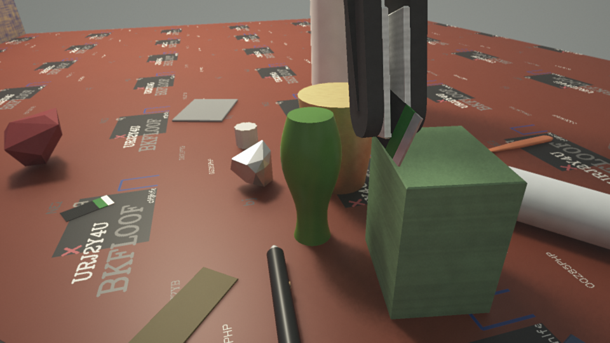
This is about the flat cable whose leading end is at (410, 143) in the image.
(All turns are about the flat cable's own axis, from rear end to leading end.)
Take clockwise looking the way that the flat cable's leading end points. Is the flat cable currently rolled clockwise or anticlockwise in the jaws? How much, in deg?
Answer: 18° anticlockwise
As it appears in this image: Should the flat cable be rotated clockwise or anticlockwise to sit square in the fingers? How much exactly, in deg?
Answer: 18° anticlockwise
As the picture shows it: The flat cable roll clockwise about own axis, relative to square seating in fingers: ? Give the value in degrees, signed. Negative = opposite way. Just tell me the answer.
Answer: 18
